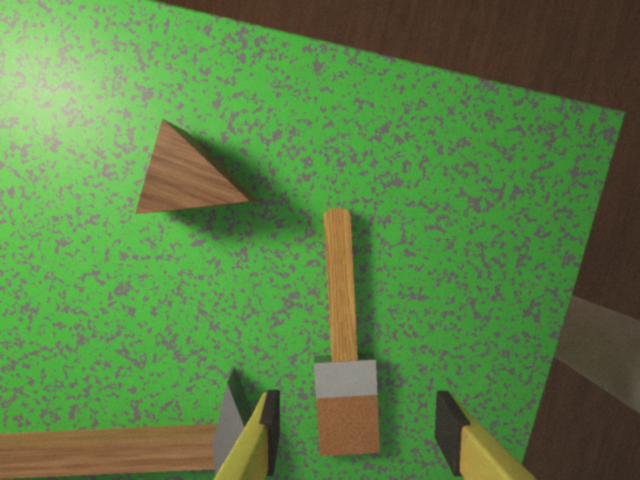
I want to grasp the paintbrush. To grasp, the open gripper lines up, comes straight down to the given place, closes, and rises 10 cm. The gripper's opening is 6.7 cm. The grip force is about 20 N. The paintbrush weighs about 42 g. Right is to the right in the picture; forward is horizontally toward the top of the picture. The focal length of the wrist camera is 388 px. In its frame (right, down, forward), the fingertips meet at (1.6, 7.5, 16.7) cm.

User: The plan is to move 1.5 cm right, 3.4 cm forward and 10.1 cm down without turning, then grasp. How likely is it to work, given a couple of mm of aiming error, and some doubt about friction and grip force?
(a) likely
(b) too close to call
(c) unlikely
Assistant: c
